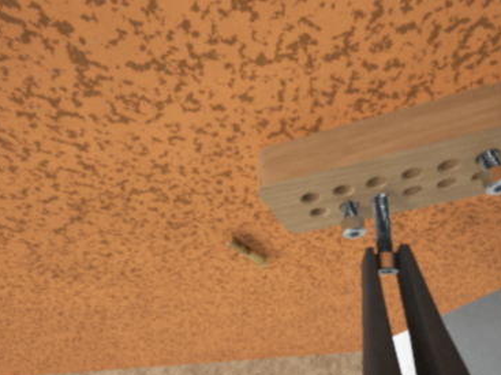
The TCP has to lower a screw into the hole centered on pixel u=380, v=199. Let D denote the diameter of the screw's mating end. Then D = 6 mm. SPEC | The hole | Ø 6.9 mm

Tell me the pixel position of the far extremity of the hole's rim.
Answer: [381, 203]
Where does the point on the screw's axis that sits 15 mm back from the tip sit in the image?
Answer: [383, 235]
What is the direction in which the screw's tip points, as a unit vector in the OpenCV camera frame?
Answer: [0.01, -0.93, 0.37]
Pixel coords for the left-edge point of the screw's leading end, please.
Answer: [372, 197]
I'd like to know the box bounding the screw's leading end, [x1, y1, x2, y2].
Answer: [372, 193, 388, 199]
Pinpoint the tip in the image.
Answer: [380, 196]
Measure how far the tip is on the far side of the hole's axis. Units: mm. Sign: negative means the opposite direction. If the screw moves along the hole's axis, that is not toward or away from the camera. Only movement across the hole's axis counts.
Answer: -7.6
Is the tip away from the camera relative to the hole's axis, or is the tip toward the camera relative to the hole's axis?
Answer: toward
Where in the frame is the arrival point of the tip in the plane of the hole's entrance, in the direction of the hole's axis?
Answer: [378, 189]
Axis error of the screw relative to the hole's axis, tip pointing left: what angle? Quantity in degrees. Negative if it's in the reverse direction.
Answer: -7
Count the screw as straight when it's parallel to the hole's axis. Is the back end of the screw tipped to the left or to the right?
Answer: left
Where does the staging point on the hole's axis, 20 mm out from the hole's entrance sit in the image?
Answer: [391, 246]
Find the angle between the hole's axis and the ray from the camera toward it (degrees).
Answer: 61°
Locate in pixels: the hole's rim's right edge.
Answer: [389, 197]
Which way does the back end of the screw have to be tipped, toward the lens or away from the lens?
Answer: Toward the lens
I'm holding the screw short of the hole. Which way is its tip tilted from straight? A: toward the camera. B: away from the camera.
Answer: A
